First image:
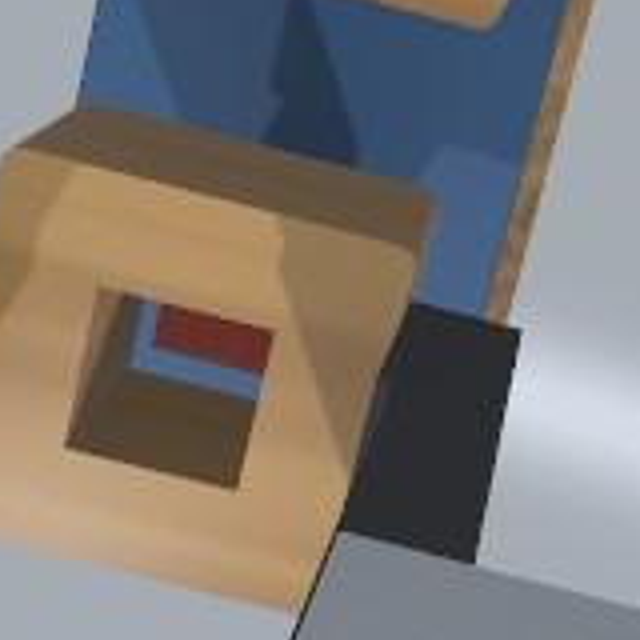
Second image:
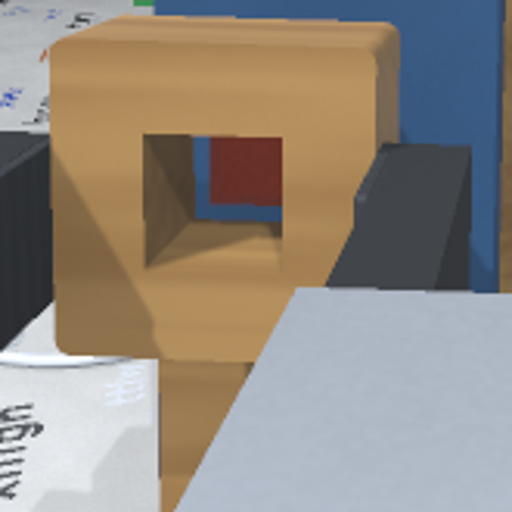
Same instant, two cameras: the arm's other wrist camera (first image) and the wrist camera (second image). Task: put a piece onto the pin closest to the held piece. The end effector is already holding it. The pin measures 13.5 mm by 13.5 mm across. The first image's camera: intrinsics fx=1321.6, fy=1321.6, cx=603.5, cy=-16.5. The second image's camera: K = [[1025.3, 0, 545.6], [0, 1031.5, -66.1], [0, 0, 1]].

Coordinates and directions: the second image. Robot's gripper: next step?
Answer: It's lined up and straight, so slide it straight on.
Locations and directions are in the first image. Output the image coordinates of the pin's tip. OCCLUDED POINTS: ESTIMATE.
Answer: (226, 310)
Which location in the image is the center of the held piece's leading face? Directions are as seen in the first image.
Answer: (222, 315)
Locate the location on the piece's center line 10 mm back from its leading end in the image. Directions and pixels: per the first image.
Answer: (187, 363)
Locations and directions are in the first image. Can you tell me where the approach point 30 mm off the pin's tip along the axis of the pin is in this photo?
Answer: (100, 477)
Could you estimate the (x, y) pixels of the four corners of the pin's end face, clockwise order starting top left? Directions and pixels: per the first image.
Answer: (188, 251), (285, 277), (264, 368), (168, 342)
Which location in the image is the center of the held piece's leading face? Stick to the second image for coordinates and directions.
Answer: (255, 160)
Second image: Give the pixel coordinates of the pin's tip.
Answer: (258, 157)
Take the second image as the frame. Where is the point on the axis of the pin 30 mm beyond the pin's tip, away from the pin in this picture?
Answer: (163, 257)
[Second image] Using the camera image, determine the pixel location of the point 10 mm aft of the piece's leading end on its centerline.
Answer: (228, 188)
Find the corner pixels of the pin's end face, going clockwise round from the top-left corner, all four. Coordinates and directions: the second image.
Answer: (219, 118), (297, 120), (297, 196), (220, 194)
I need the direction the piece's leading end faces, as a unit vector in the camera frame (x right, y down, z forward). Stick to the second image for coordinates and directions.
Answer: [0.03, -0.09, 1.00]
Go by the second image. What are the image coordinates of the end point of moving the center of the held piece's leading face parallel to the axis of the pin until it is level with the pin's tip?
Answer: (258, 157)
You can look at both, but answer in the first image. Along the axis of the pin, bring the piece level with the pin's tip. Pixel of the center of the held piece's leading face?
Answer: (226, 310)
